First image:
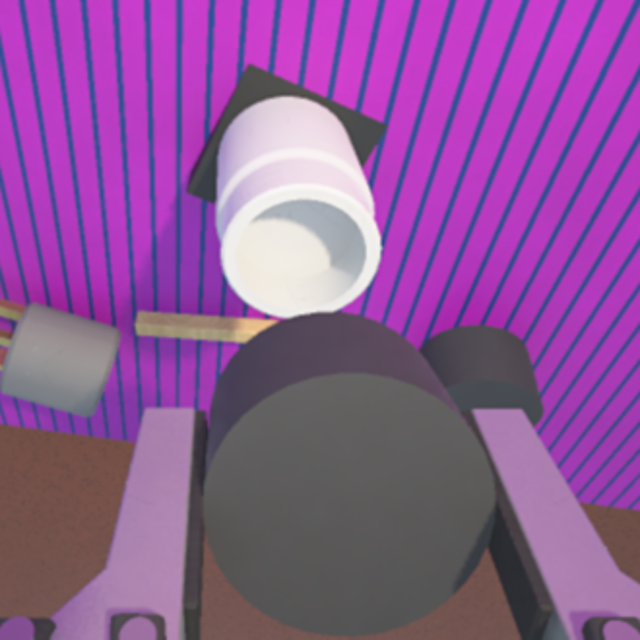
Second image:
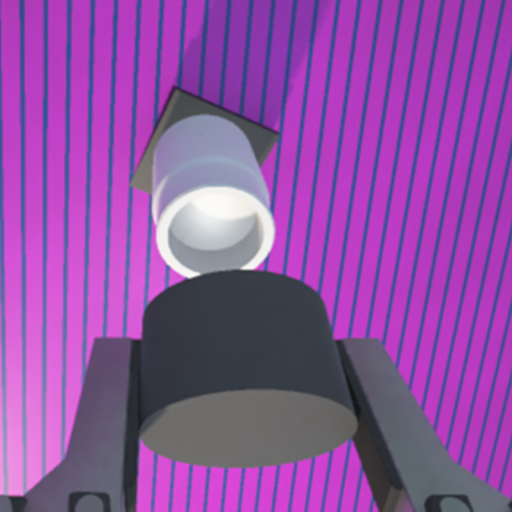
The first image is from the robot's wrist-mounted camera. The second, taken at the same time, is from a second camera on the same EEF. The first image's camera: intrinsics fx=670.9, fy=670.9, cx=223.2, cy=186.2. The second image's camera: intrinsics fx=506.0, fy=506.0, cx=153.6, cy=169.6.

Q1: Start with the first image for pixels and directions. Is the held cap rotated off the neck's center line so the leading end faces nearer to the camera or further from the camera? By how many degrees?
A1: Further, 17°
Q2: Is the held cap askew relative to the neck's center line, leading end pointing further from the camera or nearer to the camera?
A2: Further
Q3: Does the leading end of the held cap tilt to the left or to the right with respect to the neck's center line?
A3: Left
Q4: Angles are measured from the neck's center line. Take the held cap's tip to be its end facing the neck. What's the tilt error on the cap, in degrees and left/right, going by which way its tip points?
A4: 3° left
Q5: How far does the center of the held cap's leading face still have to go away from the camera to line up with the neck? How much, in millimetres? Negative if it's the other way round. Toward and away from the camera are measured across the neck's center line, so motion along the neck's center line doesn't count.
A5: -7.1
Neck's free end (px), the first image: (300, 256)
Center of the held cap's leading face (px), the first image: (325, 422)
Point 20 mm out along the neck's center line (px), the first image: (309, 305)
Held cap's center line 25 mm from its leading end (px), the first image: (347, 505)
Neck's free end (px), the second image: (215, 236)
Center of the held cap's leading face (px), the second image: (232, 321)
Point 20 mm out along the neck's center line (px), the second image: (222, 274)
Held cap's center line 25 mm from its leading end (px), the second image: (245, 429)
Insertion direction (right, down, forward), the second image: [0.01, -0.45, 0.89]
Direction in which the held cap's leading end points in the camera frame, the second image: [0.00, -0.69, 0.72]
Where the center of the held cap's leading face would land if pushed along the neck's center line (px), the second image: (214, 218)
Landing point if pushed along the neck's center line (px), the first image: (302, 280)
